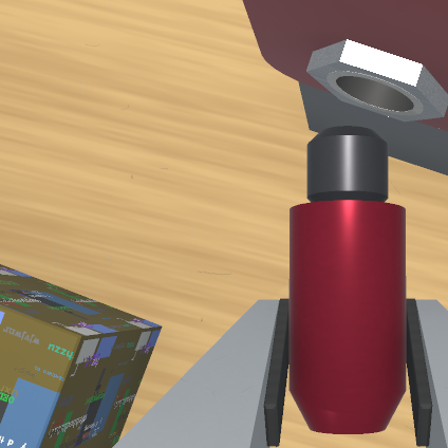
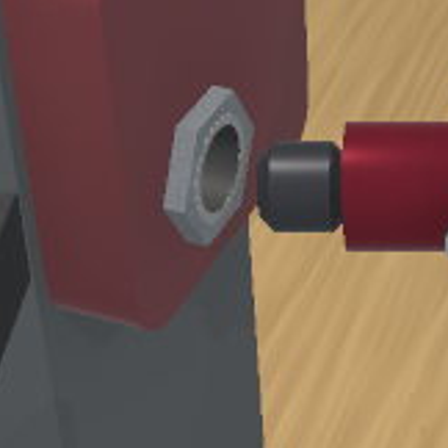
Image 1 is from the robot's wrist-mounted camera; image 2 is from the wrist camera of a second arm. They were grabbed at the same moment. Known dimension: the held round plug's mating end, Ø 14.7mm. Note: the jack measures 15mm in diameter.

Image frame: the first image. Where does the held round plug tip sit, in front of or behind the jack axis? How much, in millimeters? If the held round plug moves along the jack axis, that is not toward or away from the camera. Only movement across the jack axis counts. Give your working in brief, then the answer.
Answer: The first image: tip at [347, 133], jack at [374, 94]
The second image: tip at [261, 187], jack at [220, 168]
Let g be the gap along the axis, d the offset away from the first image's camera, and s the offset to the right in the first image
s ≈ -2.4 mm
In the first image it looks 8.1 mm out along the axis: 0.96 g + 0.28 d = 8.1
In the second image it looks 1.5 mm across the axis (down is positive): 0.83 d - 0.56 s = 1.5
Solving: g = 8.4 mm, d = 0.2 mm
Answer: 0.2 mm behind
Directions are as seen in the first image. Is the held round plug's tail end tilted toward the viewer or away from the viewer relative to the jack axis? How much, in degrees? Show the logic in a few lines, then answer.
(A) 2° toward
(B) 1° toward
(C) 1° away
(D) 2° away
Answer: If it were straight, the held round plug would be seen about 77° from end-on
It's seen about 75° from end-on
Its tail end leans 77 - 75 = 2° toward the viewer, so its tip points away from the viewer
Answer: A
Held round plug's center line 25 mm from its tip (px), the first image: [347, 270]
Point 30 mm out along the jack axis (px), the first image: [322, 250]
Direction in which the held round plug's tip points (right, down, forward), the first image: [0.00, -1.00, 0.03]
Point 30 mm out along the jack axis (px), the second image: [390, 205]
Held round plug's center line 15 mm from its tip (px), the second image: [353, 186]
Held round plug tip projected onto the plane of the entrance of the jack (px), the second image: [214, 176]
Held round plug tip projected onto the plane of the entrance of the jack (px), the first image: [362, 90]
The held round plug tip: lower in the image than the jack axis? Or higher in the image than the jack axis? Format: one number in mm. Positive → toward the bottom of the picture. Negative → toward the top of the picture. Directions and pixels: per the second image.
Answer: 1.5
